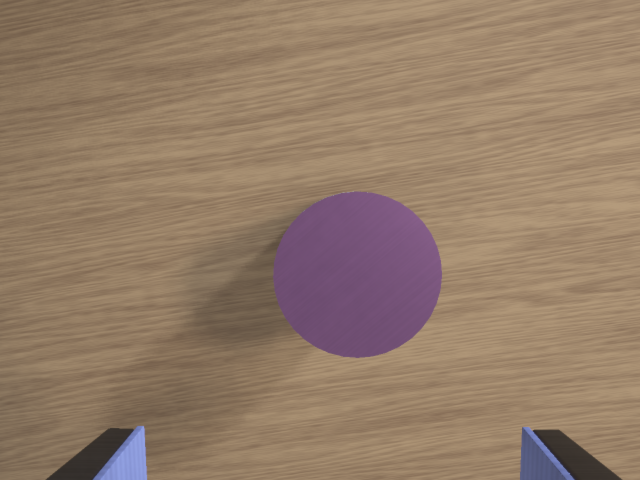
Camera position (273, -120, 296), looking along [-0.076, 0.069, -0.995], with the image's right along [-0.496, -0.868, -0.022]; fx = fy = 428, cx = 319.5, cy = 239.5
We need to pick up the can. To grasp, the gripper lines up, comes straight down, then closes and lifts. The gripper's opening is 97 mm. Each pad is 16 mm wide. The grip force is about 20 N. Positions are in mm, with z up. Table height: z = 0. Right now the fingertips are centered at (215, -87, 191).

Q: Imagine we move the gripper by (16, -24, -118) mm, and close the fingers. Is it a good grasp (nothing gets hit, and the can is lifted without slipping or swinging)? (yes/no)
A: yes

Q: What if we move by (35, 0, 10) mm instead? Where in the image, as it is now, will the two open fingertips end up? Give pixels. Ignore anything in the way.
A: (48, 354) and (468, 354)

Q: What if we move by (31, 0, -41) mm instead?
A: (149, 312) and (426, 311)
